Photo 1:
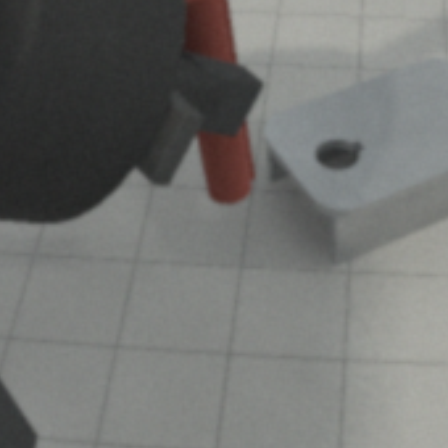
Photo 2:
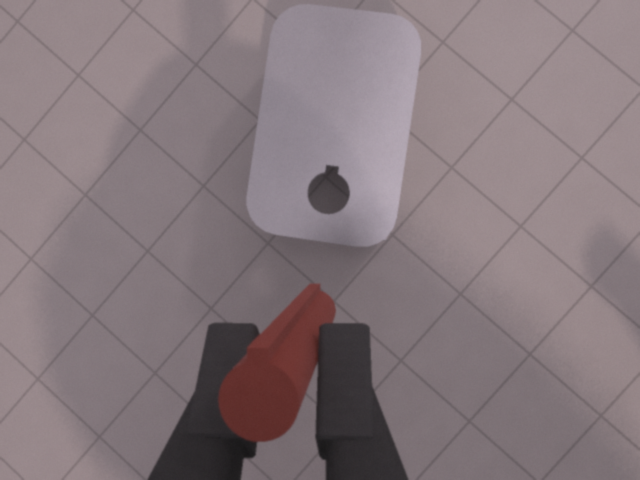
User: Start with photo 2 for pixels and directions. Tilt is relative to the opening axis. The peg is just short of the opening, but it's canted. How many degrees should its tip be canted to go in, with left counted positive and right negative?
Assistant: +3°
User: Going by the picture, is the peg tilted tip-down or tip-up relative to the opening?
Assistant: tip-up
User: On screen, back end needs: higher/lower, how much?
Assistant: Higher, 3°
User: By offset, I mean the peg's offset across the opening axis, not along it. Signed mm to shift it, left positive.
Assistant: -3.9 mm
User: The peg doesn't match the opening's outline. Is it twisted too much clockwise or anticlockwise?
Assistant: anticlockwise
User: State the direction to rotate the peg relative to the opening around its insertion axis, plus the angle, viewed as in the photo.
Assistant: clockwise, 9°
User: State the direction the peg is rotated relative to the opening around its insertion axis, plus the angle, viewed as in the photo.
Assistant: counterclockwise, 9°
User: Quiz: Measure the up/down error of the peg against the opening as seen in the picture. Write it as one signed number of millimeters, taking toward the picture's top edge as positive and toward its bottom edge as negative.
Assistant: -37.3 mm
